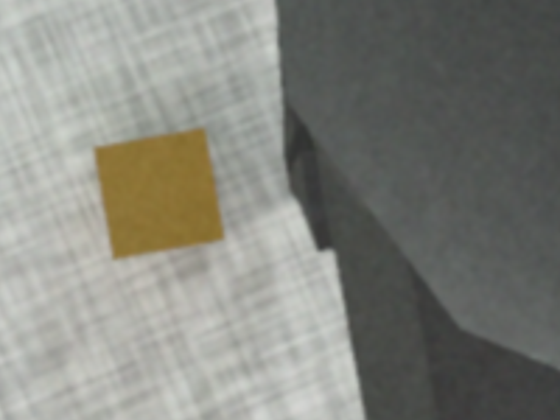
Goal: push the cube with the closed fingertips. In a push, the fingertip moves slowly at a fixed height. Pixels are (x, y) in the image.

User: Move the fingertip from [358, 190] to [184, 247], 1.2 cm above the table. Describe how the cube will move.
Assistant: It slides, and turns clockwise by about 25° (seen from above).
